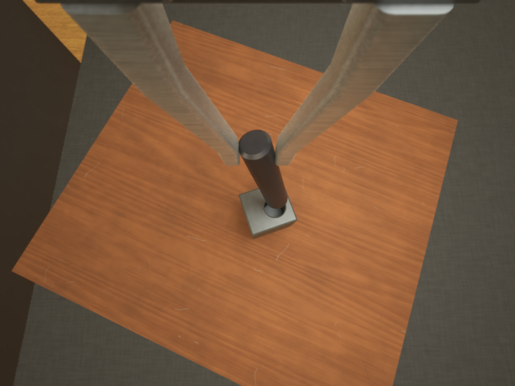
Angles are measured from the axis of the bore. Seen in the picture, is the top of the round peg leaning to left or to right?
left
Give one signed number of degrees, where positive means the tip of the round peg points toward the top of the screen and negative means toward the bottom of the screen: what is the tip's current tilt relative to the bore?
-7
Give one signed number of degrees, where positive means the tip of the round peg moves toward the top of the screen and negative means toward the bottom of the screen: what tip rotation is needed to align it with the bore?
7
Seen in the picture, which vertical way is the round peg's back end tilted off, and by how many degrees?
Up, 7°
